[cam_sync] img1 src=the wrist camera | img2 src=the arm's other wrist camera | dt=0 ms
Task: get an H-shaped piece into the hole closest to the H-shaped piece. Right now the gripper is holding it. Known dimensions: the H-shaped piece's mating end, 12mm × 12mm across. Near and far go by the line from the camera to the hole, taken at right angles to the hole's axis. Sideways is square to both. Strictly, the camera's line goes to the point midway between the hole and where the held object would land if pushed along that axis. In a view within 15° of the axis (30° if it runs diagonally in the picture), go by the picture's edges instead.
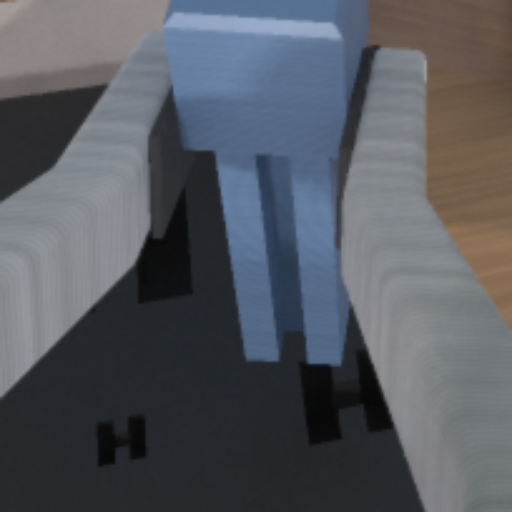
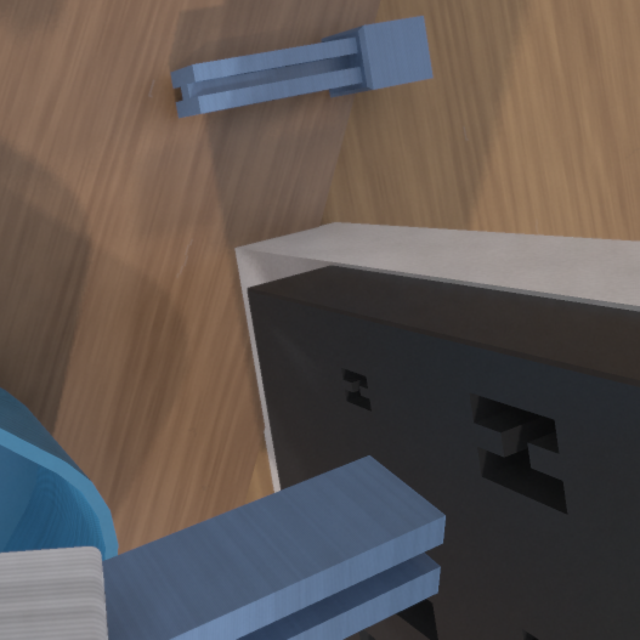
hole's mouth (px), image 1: (348, 393)
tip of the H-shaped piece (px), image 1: (301, 318)
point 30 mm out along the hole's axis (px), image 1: (344, 274)
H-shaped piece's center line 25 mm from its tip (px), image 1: (291, 212)
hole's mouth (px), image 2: (515, 450)
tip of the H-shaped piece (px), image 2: (402, 521)
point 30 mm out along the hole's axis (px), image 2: (324, 525)
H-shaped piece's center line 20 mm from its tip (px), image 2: (271, 579)
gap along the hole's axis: 17 mm
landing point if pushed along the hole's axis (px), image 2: (501, 481)
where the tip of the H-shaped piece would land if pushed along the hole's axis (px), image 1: (306, 381)
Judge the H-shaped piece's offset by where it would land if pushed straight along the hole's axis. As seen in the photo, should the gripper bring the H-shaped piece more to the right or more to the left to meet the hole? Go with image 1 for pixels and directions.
It should bring it more to the right.
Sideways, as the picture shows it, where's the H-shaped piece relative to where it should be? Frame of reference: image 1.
Too far left
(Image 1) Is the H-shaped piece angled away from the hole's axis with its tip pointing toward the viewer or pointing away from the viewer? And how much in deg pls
away, 1°
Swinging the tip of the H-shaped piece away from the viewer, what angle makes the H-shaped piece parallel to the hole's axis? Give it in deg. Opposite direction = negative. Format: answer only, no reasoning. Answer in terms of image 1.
-1
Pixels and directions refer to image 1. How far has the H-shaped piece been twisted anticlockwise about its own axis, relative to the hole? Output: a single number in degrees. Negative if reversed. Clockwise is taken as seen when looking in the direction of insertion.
-16
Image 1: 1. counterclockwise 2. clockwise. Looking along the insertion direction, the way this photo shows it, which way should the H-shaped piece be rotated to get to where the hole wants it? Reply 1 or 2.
1
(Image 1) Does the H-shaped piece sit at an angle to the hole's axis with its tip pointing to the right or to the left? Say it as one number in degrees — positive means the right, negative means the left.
0
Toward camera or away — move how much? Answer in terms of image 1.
3 mm toward the camera.
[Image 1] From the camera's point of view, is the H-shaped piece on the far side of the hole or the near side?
The far side
